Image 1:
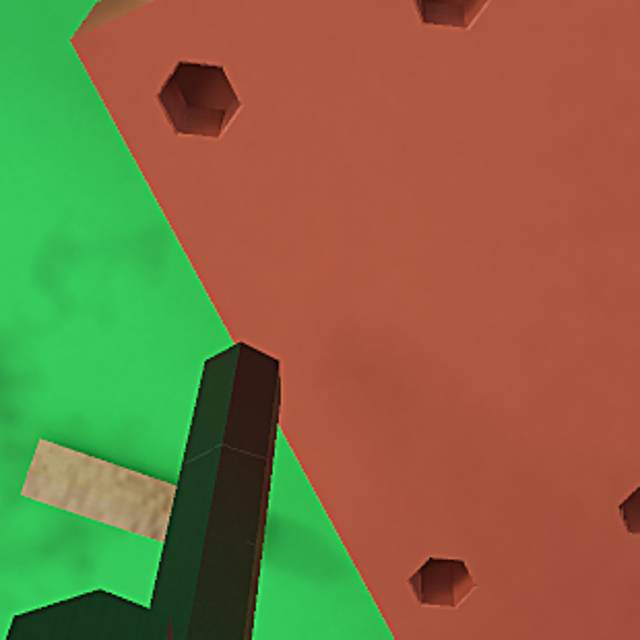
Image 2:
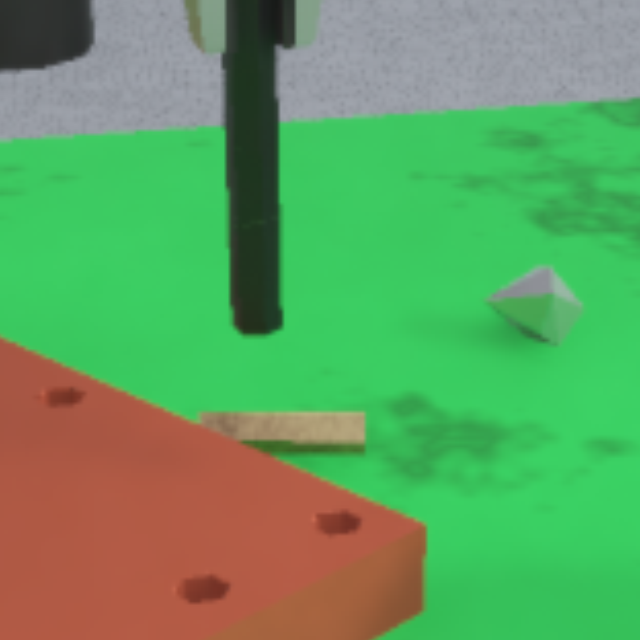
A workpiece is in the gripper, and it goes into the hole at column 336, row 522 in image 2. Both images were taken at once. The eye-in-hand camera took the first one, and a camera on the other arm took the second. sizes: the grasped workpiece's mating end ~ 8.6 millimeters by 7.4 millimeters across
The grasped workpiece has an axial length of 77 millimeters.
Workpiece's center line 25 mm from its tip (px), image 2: (253, 185)

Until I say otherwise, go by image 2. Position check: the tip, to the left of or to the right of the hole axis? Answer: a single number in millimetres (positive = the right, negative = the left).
-13

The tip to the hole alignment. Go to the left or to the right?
Right

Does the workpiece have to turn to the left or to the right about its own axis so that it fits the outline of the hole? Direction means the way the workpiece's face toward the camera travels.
Right

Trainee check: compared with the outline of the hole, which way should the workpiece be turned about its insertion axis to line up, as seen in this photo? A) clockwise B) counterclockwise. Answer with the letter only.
B
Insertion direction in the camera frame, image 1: [0.01, -0.54, 0.84]
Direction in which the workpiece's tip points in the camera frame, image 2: [-0.04, 0.88, 0.47]
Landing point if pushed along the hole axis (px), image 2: (261, 480)
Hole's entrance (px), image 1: (199, 101)
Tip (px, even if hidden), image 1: (243, 377)
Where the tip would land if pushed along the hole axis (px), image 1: (262, 263)
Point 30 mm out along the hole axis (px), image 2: (335, 358)
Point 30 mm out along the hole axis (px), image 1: (165, 199)
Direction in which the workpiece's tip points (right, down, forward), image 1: [0.01, -0.55, 0.83]

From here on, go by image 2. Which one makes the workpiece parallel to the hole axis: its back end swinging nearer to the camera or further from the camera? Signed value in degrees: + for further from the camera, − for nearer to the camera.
-1

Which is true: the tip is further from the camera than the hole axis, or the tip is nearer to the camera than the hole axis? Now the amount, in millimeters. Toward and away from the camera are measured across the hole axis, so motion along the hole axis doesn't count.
16 mm further

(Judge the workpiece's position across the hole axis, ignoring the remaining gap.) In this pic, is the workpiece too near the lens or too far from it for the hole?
Too far
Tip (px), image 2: (256, 329)
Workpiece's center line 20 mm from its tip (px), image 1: (225, 485)
